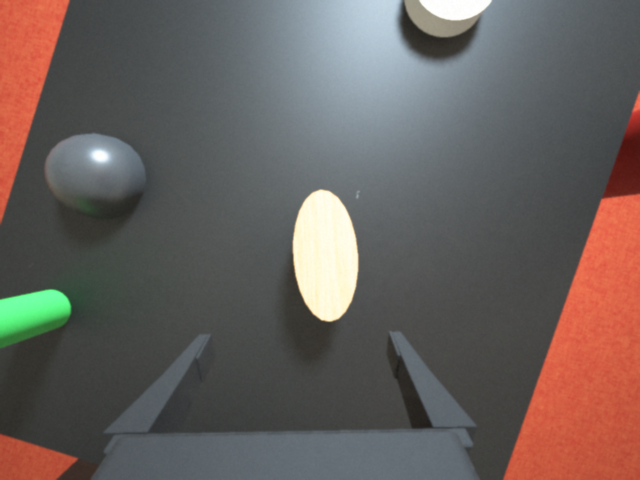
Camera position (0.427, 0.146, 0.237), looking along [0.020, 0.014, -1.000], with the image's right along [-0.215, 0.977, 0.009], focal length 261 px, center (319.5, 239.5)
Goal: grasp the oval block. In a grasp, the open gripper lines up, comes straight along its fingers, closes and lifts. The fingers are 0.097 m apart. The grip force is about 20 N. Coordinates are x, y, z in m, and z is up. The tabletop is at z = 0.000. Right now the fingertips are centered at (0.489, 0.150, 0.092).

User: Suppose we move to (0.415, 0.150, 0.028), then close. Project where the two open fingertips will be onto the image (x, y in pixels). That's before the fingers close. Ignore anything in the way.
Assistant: (264, 221) and (385, 219)

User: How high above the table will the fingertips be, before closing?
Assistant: 0.028 m

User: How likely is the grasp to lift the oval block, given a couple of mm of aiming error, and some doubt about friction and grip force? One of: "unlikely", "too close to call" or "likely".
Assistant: likely
